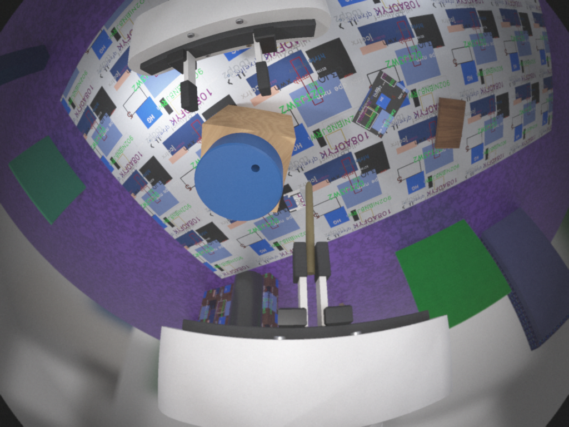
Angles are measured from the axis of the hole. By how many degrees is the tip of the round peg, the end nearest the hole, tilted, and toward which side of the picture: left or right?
3° to the right
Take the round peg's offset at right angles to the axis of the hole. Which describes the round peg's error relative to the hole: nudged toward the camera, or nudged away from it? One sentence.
It's nudged away from the camera.
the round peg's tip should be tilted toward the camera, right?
no
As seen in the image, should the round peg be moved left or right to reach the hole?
Left
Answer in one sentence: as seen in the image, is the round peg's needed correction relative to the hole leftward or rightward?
Its needed correction is leftward.
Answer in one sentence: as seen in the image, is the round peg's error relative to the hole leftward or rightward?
Its error is rightward.
